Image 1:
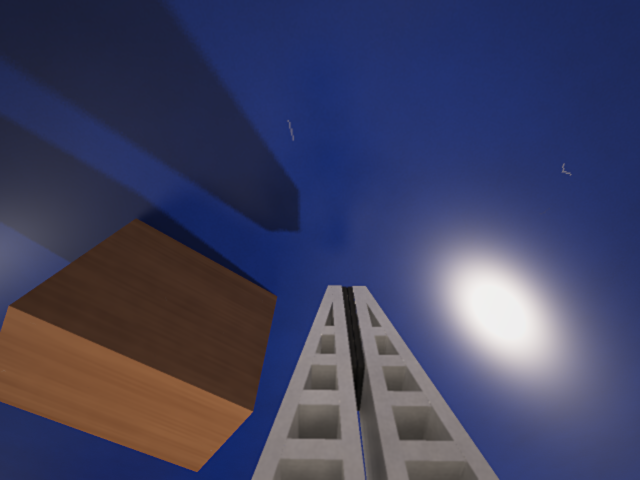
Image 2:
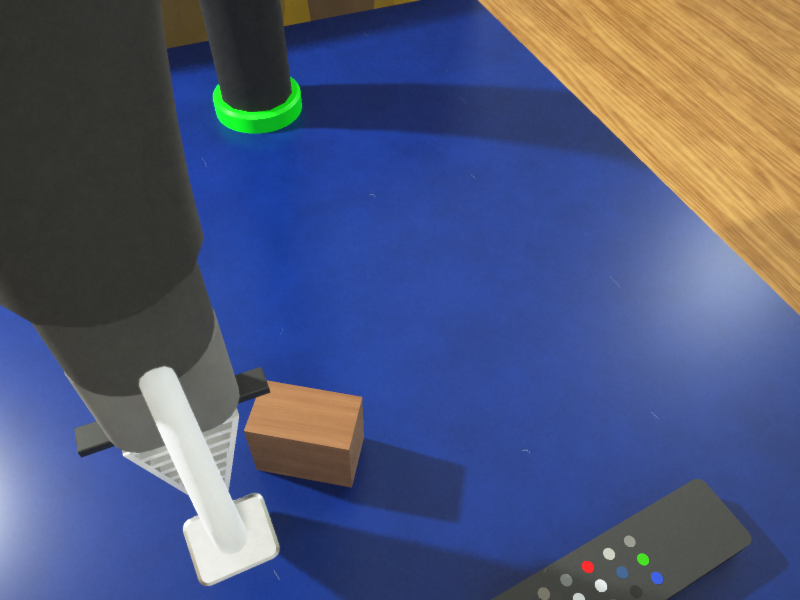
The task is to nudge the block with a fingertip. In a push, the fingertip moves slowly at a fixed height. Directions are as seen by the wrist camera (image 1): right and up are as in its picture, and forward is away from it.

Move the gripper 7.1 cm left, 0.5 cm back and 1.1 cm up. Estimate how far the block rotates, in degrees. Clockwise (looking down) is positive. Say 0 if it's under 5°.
-17

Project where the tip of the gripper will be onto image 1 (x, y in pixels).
(127, 275)

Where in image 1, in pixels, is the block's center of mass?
(163, 333)

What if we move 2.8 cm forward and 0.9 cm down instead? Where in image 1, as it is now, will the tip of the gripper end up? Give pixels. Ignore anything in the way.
(340, 312)

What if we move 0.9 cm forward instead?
(342, 300)
